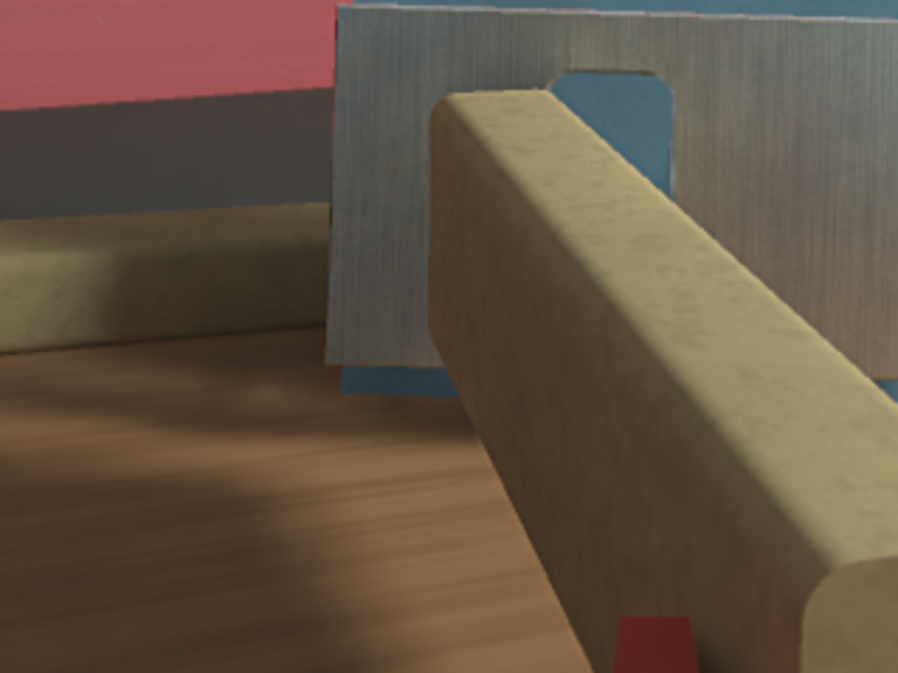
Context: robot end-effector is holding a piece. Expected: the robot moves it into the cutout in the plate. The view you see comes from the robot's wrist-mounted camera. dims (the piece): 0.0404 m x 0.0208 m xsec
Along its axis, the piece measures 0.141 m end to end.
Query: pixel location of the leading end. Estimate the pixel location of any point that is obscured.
(495, 219)
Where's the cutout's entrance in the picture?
(607, 194)
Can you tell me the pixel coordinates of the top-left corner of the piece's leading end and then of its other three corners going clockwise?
(429, 94), (562, 88), (558, 340), (428, 352)
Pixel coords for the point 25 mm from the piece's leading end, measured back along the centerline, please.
(534, 273)
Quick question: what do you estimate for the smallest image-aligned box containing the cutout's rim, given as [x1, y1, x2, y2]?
[542, 73, 672, 314]
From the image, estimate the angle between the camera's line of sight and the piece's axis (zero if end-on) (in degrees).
22
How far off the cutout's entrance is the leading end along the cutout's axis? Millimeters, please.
Hard to tell when looking along the axis: roughly 12 to 42 mm. A look from the side would settle it.
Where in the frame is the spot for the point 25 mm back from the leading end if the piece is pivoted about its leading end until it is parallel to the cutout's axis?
(486, 256)
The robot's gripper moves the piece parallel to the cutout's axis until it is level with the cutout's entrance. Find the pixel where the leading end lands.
(502, 186)
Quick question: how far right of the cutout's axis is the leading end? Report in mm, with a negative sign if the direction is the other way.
-18
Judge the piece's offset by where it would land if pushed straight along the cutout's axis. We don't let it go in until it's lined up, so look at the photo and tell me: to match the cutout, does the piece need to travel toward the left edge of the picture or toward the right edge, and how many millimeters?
Toward the right edge, 18 mm
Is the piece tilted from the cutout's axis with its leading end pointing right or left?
Left
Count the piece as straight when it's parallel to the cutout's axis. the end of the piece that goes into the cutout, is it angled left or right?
left
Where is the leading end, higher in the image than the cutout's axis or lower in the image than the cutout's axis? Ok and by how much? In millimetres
1 mm higher
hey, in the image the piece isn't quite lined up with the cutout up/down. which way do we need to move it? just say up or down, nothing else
down
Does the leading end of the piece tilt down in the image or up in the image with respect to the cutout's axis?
Up
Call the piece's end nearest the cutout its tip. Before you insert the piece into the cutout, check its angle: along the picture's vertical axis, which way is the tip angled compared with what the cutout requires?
Up
